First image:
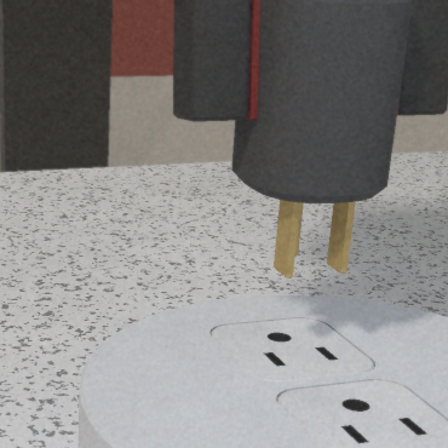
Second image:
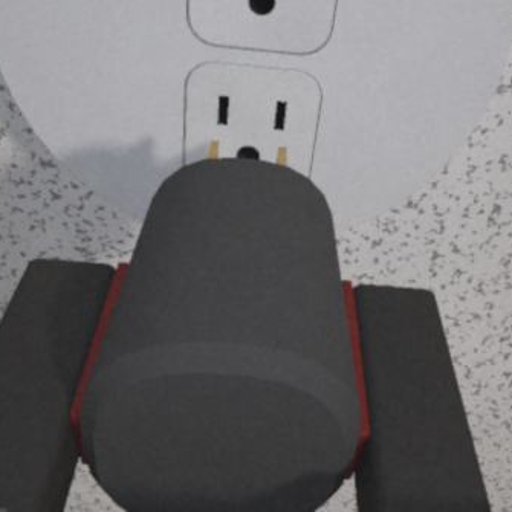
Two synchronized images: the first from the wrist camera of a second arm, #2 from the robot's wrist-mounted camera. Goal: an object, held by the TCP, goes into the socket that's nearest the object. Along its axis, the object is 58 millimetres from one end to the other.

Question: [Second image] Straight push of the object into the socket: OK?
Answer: Yes. It's lined up and straight, so slide it straight in.
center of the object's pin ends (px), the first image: x=299, y=263
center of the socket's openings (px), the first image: x=290, y=347
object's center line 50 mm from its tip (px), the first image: x=324, y=23
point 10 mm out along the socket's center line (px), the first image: x=294, y=305
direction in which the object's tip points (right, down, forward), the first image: [-0.04, 0.91, 0.41]
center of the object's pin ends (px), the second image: x=245, y=179
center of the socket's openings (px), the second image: x=250, y=133
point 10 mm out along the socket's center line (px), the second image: x=247, y=155
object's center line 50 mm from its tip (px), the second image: x=224, y=400
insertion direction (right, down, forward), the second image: [0.00, -0.49, 0.87]
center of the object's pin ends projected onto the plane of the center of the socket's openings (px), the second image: x=250, y=134
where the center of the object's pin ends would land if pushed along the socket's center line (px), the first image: x=290, y=347
